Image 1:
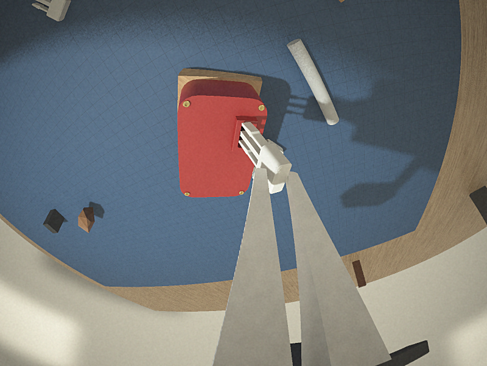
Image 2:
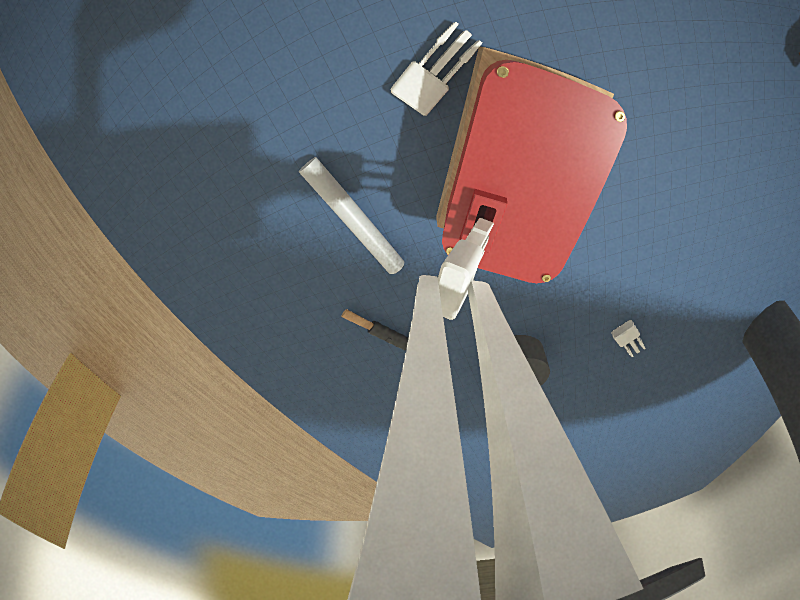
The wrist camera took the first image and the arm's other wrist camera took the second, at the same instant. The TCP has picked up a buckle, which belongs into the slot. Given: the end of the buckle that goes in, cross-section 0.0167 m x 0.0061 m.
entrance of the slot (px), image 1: (244, 137)
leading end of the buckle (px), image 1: (244, 132)
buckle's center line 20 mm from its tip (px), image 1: (259, 151)
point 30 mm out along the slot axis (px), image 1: (254, 167)
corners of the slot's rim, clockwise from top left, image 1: (241, 125), (252, 125), (247, 148), (237, 147)
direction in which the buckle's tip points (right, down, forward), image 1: [-0.42, -0.70, 0.58]
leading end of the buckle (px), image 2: (481, 236)
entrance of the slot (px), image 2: (482, 225)
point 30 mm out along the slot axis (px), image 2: (482, 267)
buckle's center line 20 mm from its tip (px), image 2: (468, 258)
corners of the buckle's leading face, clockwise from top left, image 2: (479, 217), (493, 222), (483, 253), (470, 248)
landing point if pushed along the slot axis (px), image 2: (481, 234)
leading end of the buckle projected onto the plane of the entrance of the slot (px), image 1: (244, 131)
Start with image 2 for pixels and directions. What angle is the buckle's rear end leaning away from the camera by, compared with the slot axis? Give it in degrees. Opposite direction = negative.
-6
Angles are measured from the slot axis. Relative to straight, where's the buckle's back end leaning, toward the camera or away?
It's leaning toward the camera.
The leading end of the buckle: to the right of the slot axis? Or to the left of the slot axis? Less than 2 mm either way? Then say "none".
none
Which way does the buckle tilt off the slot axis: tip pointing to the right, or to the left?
right
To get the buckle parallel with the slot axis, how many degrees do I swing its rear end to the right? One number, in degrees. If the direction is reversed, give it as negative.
14
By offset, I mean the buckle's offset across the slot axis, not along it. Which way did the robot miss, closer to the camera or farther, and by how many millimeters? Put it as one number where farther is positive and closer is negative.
+4.4 mm
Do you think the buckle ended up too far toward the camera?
No
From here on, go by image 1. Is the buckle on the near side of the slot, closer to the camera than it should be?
Yes
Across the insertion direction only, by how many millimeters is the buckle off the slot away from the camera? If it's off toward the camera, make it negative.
-4.3 mm
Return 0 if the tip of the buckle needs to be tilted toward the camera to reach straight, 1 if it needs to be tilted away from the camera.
1
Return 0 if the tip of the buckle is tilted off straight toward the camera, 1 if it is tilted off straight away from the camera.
0
